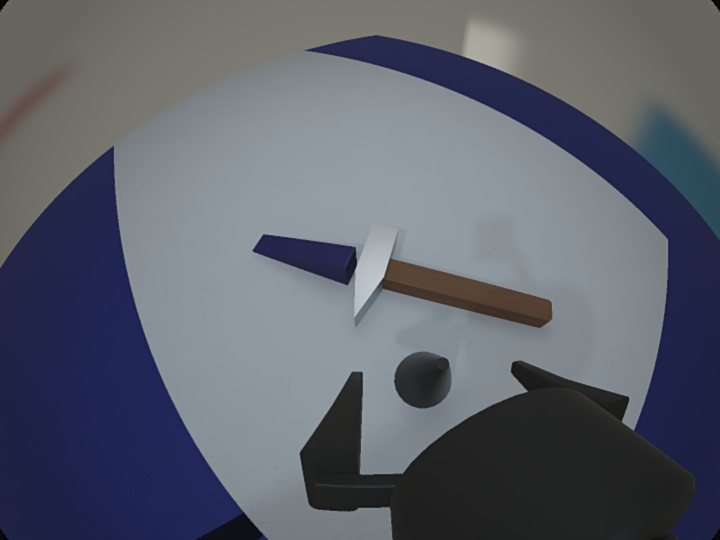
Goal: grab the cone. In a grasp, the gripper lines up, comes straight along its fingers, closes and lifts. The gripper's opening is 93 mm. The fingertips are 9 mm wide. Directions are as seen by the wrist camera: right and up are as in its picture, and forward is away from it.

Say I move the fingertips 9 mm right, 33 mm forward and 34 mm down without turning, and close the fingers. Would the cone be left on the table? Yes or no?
Yes

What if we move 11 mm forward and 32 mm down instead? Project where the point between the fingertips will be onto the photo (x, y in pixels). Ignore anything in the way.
(433, 411)

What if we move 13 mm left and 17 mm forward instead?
(416, 366)

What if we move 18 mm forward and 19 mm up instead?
(436, 336)

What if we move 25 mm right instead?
(481, 371)

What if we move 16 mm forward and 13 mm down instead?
(434, 384)

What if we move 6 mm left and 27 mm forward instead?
(423, 361)

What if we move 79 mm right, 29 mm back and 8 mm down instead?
(572, 385)
